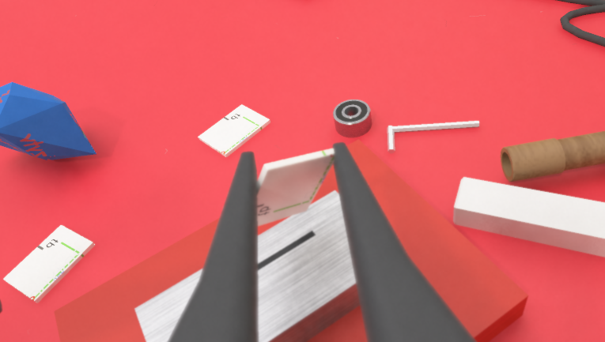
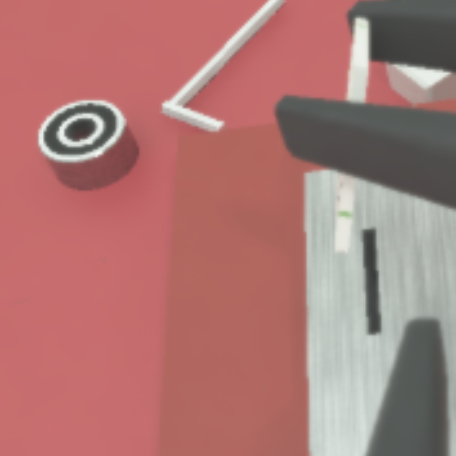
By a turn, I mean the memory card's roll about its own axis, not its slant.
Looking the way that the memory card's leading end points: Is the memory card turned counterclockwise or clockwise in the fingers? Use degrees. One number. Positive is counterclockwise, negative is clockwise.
24
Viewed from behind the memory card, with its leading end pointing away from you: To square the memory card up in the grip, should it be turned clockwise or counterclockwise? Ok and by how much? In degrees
clockwise, 24°
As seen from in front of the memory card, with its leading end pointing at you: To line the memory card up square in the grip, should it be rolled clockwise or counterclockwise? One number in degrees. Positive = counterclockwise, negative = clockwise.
24
